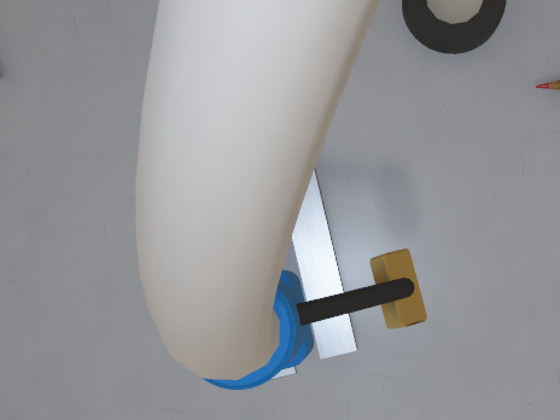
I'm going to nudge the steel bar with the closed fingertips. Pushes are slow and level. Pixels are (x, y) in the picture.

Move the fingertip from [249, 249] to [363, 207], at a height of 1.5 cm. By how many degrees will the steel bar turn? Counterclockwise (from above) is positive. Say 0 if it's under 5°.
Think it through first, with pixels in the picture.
In the picture, it goes mostly right.
The center of mass is at [316, 256].
The push's line passes above the center of mass.
Pushing right, above the center of mass, turns it clockwise.
Answer: -44
